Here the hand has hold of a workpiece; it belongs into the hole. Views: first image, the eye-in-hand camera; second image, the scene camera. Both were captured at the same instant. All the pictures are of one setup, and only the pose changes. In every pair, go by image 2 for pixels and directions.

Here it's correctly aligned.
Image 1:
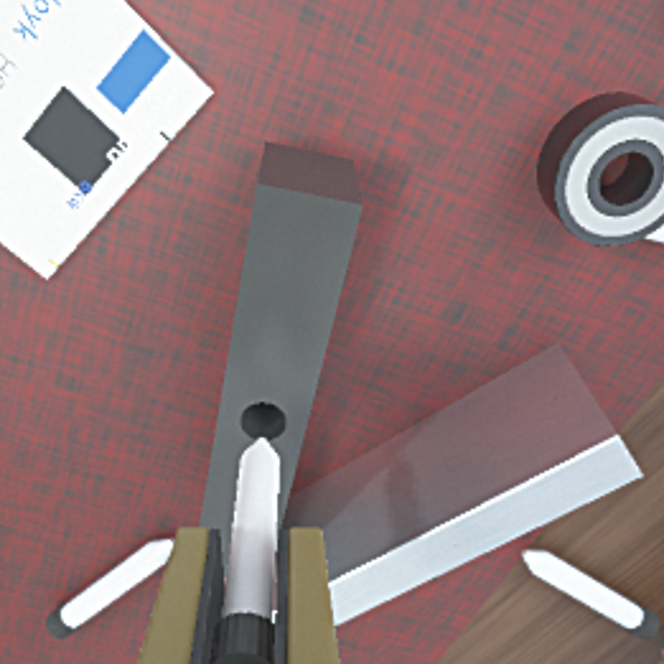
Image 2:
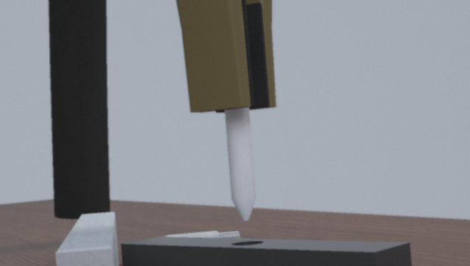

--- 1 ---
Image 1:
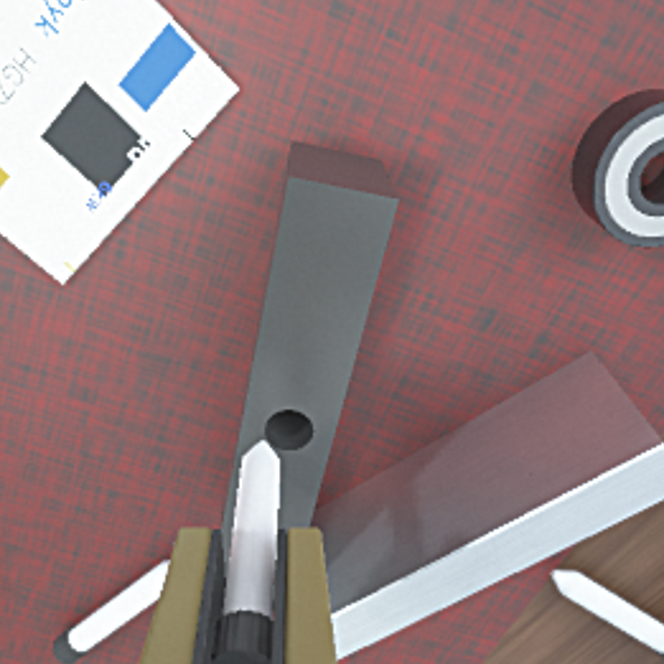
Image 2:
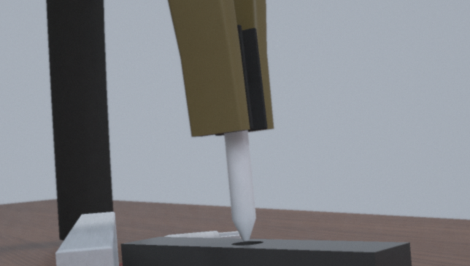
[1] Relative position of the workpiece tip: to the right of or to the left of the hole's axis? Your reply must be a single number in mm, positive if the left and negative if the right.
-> 0.4

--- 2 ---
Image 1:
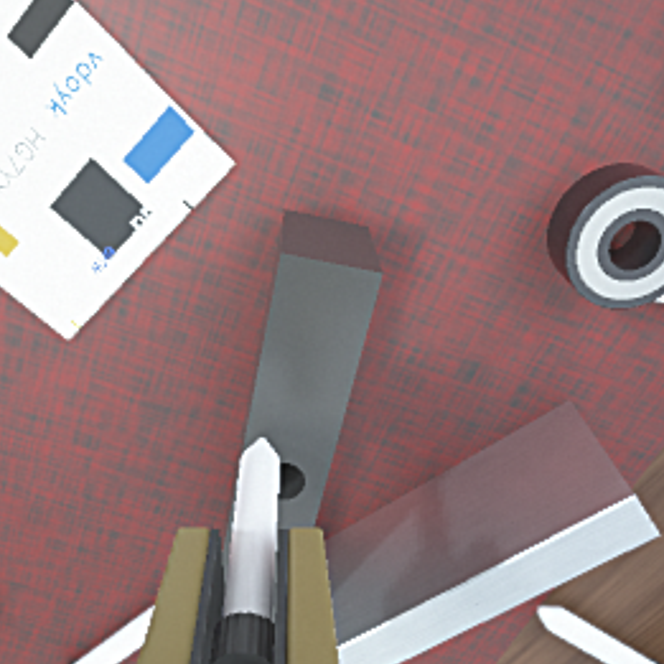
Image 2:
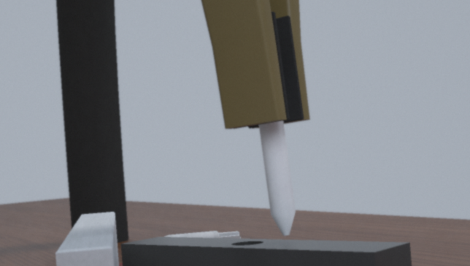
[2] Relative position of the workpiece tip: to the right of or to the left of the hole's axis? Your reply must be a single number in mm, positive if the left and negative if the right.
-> -14.1
